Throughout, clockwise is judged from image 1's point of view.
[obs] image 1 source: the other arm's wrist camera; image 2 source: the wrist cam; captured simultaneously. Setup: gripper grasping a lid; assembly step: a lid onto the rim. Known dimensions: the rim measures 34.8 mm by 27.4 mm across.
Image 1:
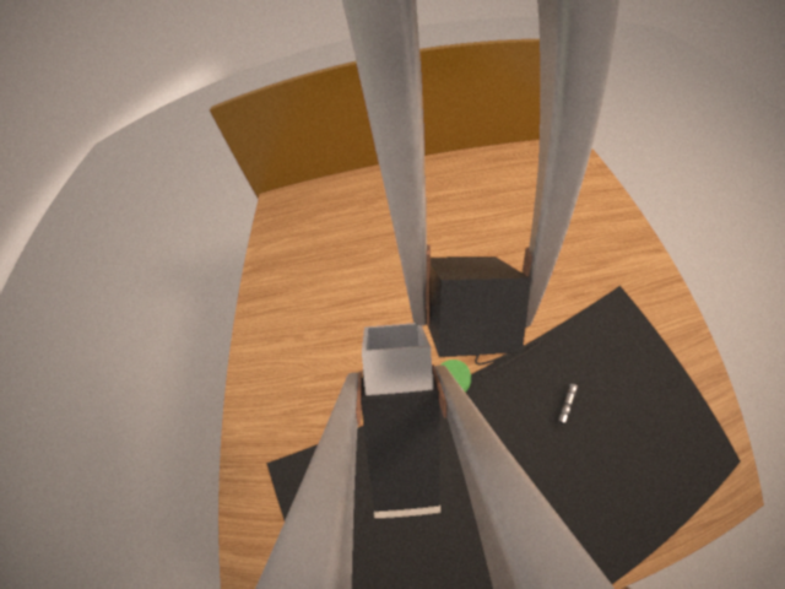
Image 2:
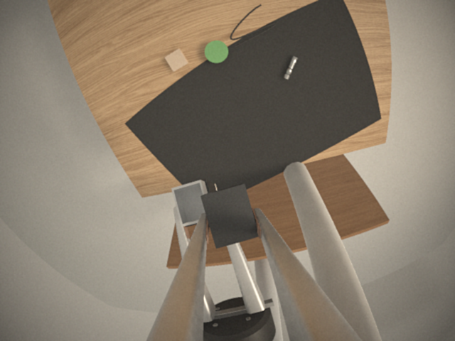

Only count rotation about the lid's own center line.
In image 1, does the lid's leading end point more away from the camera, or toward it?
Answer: Away

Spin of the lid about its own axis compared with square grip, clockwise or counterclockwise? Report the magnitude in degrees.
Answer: 11° counterclockwise
